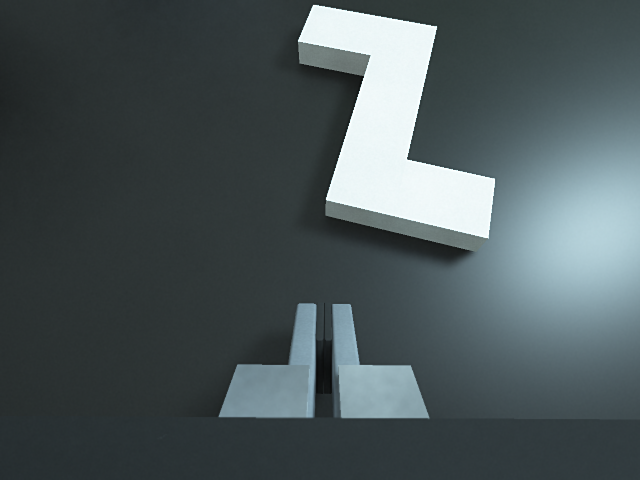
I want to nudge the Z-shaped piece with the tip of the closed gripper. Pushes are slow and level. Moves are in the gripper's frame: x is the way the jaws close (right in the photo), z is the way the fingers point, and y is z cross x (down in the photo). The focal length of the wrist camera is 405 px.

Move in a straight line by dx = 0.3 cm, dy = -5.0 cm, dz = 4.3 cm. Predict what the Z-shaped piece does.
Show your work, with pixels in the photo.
The push goes from (323, 326) to (331, 164).
In the photo, it goes mostly up.
The center of mass is at (385, 114).
The push's line passes left of the center of mass.
Pushing up, left of the center of mass, turns it clockwise.
Answer: It slides, and turns clockwise by about 10° (seen from above).
